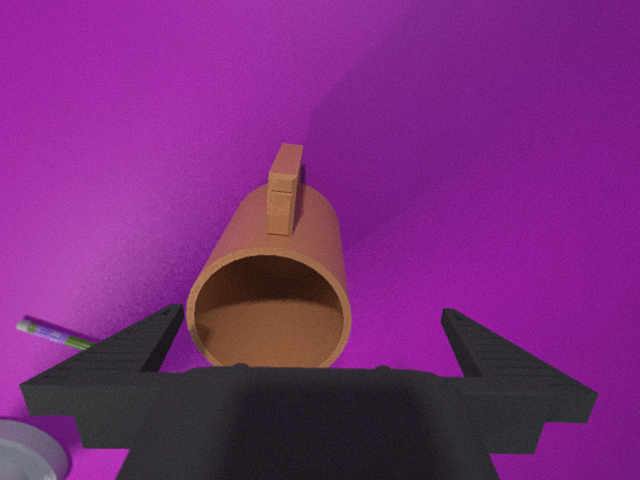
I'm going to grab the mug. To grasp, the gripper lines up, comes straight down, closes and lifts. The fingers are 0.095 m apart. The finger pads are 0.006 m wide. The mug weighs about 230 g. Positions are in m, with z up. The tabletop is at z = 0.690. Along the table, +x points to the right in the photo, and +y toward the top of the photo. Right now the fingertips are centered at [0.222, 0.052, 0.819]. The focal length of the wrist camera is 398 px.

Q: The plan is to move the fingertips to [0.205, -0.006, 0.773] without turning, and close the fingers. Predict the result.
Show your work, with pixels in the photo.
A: Open fingertips: [193, 354] and [372, 357]
Their height above the table: 0.083 m
Way in: clear.
The fingers overlap it by 0.021 m from their tips.
They meet a corner or a slope.
That's too steep for friction to hold.
Answer: It slips out as the fingers close.
